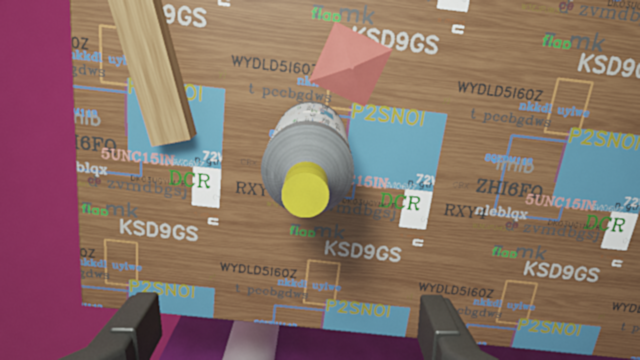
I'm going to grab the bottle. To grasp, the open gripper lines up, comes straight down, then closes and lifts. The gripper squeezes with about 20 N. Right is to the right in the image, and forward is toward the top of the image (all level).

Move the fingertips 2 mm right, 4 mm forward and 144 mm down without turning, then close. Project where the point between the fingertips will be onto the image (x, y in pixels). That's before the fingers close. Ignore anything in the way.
[306, 183]

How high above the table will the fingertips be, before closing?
153 mm

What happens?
It's held firmly, and lifts cleanly.
